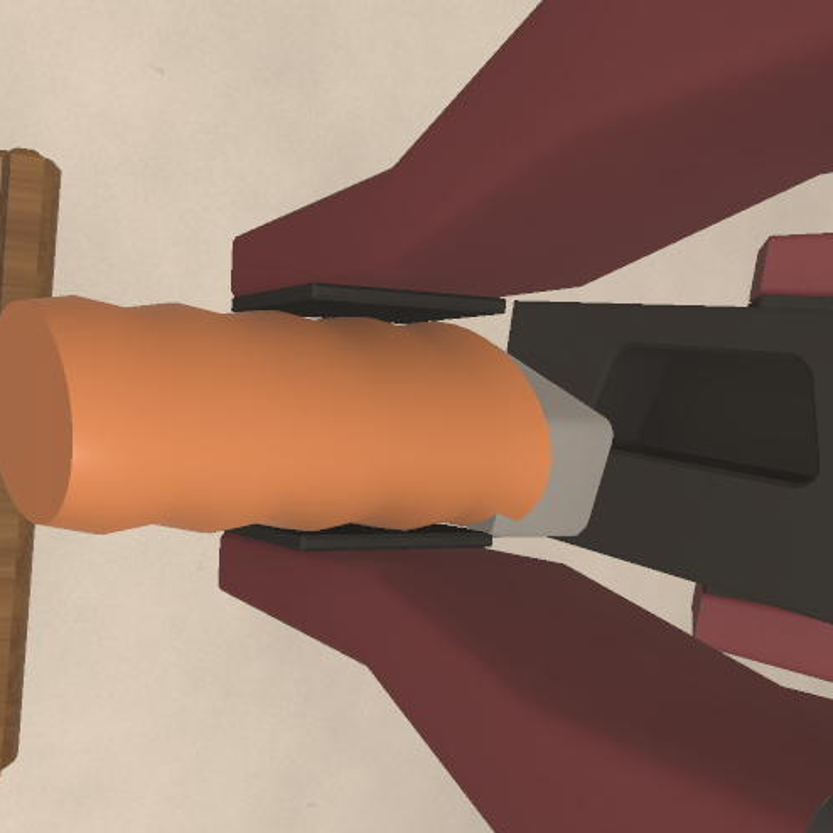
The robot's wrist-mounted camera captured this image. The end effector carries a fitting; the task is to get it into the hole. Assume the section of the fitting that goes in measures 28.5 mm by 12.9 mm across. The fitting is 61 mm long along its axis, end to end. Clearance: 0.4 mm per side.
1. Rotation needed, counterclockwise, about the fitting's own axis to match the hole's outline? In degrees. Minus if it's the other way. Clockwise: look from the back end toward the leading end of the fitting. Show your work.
Across its leading end, its midline runs from (497, 467) to (544, 377)
Matched to the hole, that would run from (512, 475) to (528, 371)
So it's rolled about 22° clockwise
Final answer: 22
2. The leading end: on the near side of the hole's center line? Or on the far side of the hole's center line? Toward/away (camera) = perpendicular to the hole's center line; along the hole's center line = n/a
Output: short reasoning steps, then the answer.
Leading end at (520, 423), hole at (691, 407)
Gap along the axis ≈ 24.1 mm
Pushed straight in, it lands at (670, 428)
Its miss has a component of 19.6 px to the far side
Scale that way ≈ 7.84 px/mm
Offset = 19.6 / 7.84 = 2.5 mm
Final answer: far side
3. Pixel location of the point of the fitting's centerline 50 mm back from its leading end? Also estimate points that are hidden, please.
(131, 411)
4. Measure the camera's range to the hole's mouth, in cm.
14.3 cm
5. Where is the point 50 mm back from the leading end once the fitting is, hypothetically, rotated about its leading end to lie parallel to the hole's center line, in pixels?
(131, 411)
